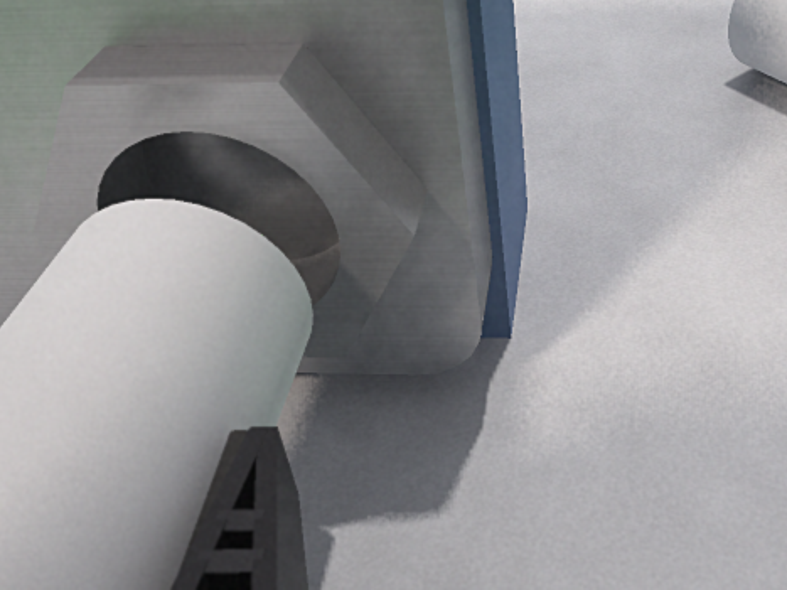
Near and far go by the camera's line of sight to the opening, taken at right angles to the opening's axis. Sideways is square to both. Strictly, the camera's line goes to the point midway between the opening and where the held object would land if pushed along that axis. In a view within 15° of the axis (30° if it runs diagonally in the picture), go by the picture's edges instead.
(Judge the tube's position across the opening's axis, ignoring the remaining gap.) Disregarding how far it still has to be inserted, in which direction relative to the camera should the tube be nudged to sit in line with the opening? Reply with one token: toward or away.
toward
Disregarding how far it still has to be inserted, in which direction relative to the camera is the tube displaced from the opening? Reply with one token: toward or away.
away
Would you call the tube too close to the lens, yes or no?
No
